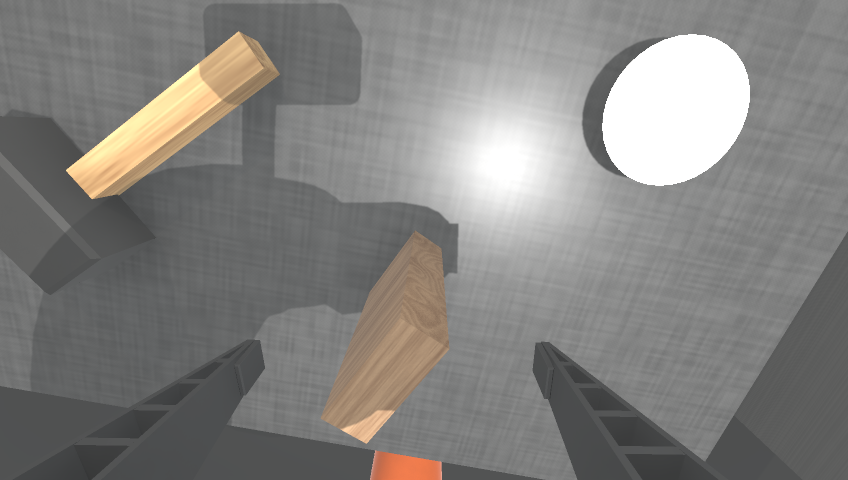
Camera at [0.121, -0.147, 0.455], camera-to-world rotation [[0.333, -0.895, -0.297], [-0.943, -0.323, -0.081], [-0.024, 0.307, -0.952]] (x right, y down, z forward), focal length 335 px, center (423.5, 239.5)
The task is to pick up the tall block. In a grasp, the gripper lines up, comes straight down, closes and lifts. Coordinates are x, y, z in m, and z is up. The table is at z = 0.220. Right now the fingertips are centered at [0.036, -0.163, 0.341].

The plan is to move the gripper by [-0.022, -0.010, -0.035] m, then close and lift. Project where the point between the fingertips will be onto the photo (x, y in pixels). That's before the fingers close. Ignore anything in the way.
[408, 351]

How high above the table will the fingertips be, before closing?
0.086 m

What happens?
It's held firmly, and lifts cleanly.

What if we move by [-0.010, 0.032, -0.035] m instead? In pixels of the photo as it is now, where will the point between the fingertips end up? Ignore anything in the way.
[337, 306]

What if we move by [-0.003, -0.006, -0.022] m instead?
[411, 335]

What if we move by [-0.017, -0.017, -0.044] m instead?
[424, 338]

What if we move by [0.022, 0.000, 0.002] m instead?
[414, 312]
